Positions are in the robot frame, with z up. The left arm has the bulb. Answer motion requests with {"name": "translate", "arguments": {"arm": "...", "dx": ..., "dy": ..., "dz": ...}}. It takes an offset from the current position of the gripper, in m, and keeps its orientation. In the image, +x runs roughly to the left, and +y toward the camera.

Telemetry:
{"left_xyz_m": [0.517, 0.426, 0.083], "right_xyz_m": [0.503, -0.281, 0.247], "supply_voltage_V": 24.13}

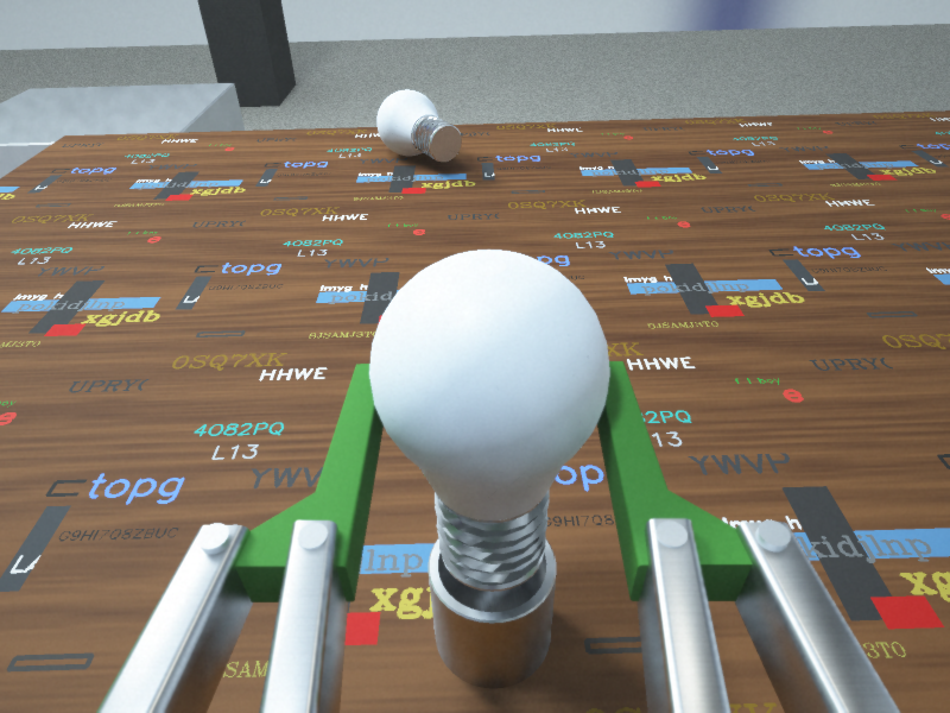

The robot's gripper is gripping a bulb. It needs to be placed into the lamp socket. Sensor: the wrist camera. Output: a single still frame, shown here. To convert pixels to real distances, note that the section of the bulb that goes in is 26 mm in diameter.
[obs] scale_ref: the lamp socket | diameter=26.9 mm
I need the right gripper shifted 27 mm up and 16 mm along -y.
{"name": "translate", "arguments": {"arm": "right", "dx": 0.000, "dy": -0.016, "dz": 0.027}}
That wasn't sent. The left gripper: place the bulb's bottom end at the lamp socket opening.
{"name": "translate", "arguments": {"arm": "left", "dx": 0.000, "dy": 0.000, "dz": -0.006}}
